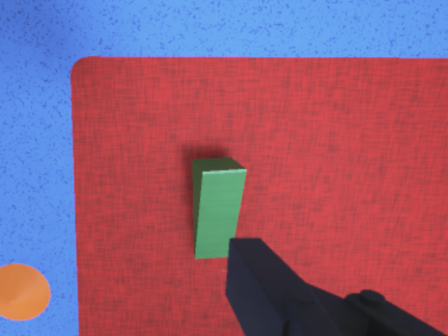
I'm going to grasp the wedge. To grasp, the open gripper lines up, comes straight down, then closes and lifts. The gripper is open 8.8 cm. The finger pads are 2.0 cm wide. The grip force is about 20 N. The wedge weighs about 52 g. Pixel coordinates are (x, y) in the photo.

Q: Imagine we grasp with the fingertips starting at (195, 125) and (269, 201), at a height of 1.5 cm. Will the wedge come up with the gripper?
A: No
